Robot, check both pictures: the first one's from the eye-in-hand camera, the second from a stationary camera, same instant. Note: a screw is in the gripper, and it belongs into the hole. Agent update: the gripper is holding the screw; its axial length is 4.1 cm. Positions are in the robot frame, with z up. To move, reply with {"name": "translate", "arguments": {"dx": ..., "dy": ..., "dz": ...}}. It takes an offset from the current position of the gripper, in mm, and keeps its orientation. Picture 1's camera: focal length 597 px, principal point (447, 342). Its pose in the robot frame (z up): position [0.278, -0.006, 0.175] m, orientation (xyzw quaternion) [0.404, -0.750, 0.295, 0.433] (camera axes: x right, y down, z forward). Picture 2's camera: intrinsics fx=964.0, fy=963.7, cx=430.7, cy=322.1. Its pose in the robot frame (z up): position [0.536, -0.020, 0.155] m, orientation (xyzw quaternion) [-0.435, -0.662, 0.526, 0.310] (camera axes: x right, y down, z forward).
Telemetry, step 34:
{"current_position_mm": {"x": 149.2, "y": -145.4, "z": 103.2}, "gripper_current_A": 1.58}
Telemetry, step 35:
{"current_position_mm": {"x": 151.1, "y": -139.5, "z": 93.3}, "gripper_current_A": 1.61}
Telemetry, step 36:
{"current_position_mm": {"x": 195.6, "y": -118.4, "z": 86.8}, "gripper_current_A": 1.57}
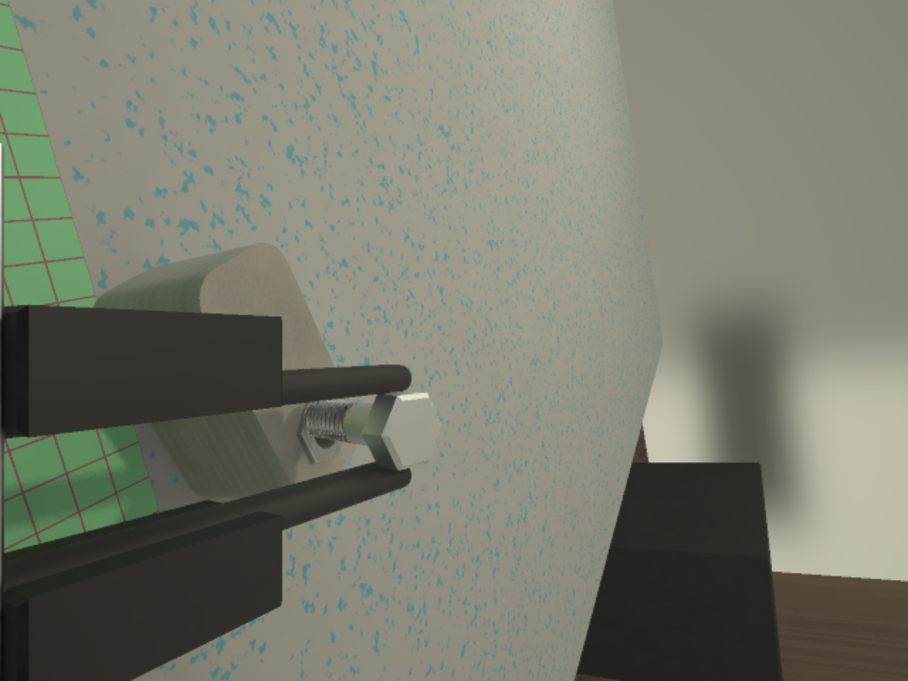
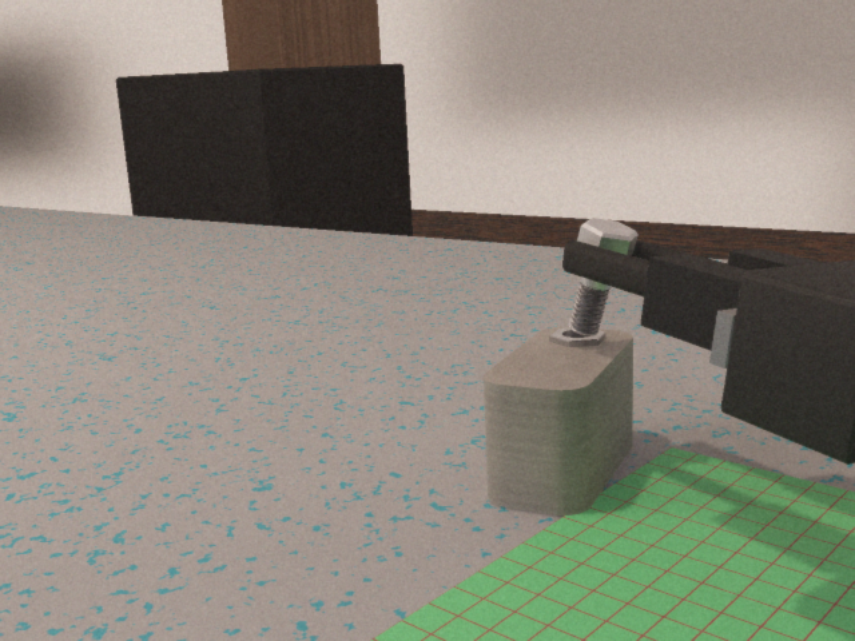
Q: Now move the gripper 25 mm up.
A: {"name": "translate", "arguments": {"dx": 0.0, "dy": 0.0, "dz": 25.0}}
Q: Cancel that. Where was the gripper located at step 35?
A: {"x": 151.1, "y": -139.5, "z": 93.3}
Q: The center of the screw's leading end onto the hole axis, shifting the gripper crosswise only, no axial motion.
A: {"name": "translate", "arguments": {"dx": -7.8, "dy": -4.6, "dz": 0.0}}
